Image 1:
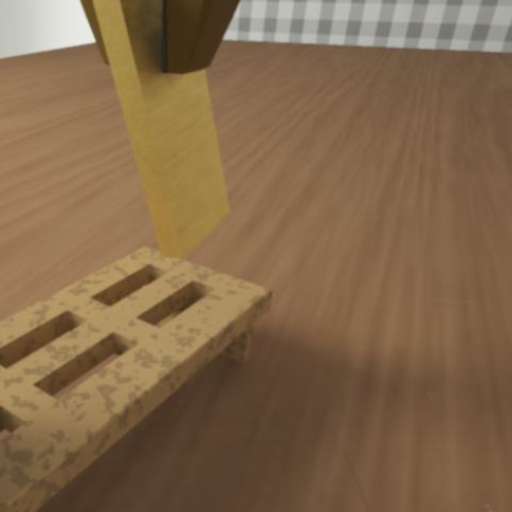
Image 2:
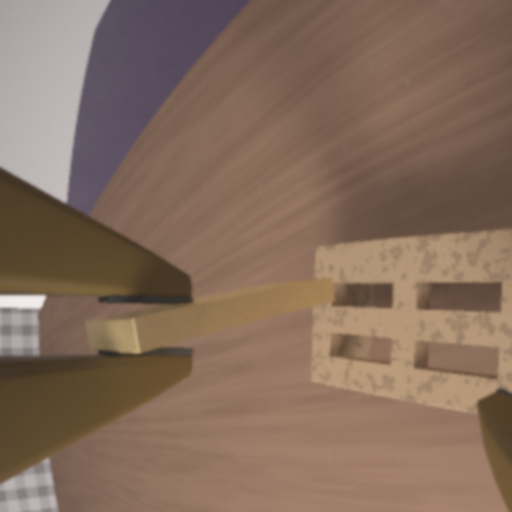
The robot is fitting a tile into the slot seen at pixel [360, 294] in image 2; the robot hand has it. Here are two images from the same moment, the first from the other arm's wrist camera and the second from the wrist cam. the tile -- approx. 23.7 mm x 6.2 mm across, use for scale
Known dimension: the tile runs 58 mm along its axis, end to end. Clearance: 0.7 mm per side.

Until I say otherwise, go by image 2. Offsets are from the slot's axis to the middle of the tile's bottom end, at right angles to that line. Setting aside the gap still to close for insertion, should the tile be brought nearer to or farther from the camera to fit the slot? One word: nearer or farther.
nearer
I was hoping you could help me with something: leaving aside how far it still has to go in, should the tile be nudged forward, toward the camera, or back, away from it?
forward
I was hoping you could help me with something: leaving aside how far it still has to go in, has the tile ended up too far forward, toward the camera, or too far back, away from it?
back
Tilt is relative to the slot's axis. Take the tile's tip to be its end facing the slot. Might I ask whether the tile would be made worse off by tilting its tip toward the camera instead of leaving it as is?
No
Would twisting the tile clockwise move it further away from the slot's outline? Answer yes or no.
No
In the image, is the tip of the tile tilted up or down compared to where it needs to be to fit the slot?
up
